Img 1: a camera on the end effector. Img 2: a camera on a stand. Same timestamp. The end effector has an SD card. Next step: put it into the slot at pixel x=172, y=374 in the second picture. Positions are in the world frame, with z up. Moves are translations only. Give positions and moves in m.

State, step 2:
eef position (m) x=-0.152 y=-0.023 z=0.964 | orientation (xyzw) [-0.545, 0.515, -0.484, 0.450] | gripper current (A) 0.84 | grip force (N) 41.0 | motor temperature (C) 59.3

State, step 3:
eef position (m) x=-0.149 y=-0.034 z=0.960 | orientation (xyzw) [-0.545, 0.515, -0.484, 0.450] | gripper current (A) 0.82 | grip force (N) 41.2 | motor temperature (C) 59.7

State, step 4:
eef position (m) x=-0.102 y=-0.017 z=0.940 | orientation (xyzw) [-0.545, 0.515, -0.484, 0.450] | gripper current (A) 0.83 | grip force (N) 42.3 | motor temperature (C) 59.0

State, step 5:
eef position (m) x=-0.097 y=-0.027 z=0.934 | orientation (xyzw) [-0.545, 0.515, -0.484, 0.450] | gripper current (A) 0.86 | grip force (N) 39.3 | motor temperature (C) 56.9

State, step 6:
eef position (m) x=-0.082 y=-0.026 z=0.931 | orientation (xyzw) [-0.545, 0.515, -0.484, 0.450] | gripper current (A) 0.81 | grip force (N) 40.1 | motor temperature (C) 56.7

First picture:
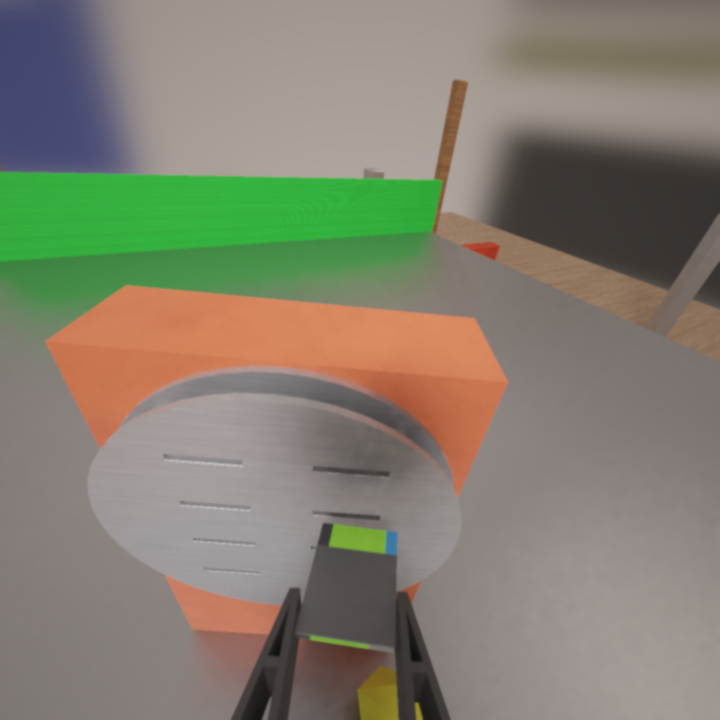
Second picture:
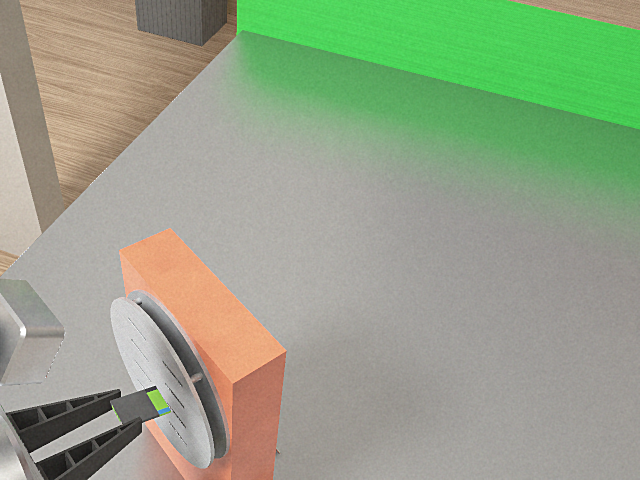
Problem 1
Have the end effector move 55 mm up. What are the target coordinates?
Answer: x=-0.082 y=-0.026 z=0.986
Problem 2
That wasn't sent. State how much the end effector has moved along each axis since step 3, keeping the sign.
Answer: x=0.067 y=0.008 z=-0.029
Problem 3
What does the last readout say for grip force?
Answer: 40.1 N
